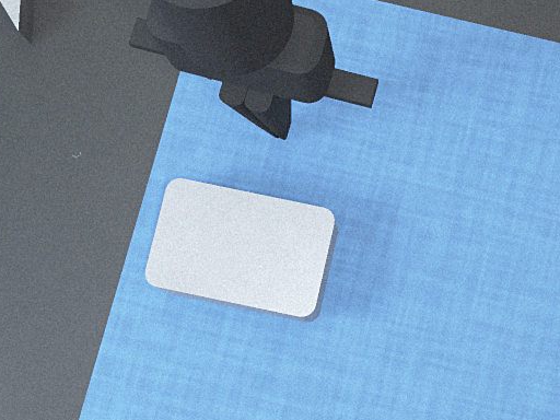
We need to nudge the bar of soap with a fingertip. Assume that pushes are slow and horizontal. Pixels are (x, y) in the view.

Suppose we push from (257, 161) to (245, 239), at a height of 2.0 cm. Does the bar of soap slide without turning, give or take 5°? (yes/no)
yes
